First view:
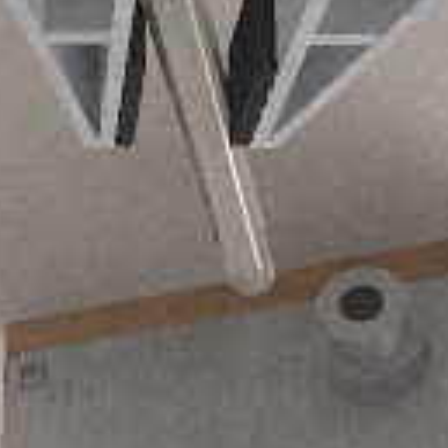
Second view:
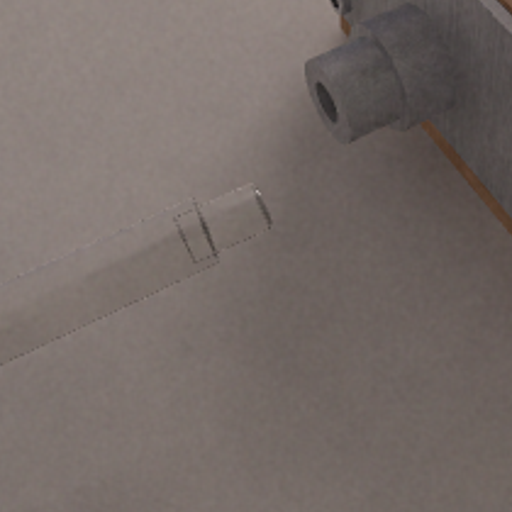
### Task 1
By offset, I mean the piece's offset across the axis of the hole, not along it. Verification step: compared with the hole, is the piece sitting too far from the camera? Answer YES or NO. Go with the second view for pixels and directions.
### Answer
NO
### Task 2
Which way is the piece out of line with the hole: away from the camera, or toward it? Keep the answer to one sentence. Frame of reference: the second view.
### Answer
It is out of line toward the camera.
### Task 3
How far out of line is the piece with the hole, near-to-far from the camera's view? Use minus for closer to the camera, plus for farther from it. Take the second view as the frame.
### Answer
-11 mm
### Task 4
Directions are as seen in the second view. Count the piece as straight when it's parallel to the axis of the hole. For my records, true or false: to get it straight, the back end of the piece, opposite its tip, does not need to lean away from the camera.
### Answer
True
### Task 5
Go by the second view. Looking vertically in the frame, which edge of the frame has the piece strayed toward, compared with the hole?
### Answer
The bottom edge
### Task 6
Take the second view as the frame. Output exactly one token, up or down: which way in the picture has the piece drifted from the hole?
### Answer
down
